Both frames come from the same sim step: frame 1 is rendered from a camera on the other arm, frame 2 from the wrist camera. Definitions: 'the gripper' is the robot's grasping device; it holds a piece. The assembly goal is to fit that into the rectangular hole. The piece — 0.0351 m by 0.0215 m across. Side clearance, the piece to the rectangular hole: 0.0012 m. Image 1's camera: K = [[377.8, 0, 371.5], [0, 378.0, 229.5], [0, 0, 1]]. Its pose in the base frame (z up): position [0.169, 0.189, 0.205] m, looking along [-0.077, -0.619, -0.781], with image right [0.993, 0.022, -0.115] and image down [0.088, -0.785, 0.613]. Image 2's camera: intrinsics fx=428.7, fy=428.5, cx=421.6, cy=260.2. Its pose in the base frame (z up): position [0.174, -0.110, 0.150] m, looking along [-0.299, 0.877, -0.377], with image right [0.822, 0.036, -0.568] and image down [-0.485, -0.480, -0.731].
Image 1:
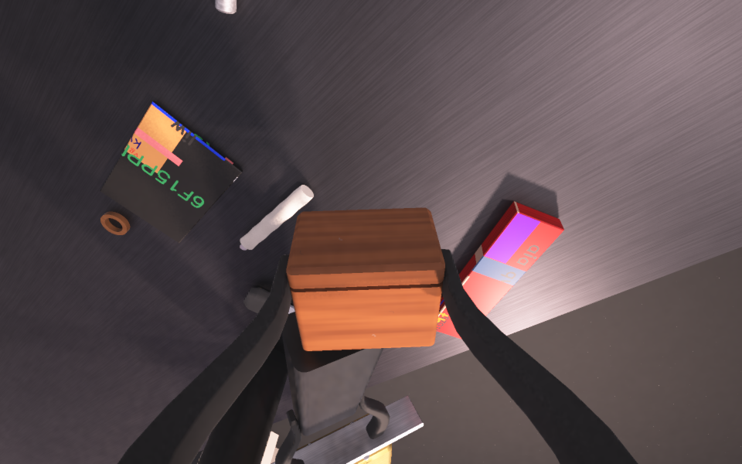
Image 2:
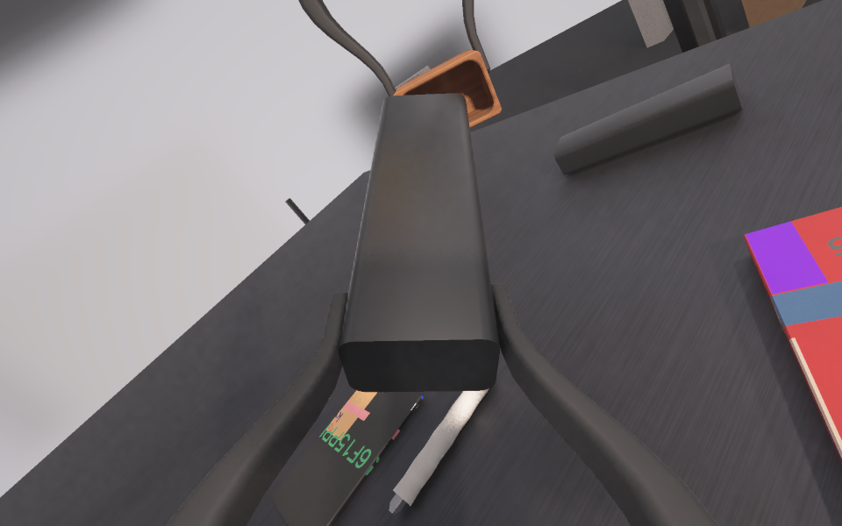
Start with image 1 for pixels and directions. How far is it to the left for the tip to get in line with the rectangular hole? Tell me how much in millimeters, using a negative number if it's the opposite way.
-11.2
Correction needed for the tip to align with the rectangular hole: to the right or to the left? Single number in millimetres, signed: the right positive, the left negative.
11.2
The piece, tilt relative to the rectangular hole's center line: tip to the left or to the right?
Right
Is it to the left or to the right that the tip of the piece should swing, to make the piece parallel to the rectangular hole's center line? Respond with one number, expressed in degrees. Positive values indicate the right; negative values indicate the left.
-6.9
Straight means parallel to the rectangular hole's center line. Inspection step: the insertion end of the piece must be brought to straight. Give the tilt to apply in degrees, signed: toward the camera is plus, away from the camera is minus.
-15.9°
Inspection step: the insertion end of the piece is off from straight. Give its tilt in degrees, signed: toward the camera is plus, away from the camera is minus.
15.9°
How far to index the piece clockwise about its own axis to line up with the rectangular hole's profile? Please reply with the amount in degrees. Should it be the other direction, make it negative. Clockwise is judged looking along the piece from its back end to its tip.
-23.5
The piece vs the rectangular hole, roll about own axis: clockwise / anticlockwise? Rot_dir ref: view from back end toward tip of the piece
Clockwise
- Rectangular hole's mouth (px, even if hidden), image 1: [367, 314]
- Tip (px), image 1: [336, 327]
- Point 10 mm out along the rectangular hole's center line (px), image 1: [368, 332]
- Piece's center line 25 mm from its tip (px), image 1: [332, 352]
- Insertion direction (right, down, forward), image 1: [-0.02, -0.79, -0.61]
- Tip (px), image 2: [424, 119]
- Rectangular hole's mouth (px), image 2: [447, 103]
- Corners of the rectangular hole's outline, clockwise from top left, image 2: [396, 97], [476, 55], [497, 109], [421, 147]
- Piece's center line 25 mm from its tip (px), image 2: [424, 149]
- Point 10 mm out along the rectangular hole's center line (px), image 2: [448, 106]
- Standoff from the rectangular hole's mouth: 7.0 mm
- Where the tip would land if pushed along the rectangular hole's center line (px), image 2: [424, 116]
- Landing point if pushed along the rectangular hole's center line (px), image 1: [334, 314]
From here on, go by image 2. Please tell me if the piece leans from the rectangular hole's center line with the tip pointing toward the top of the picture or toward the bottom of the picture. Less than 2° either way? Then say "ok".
Up
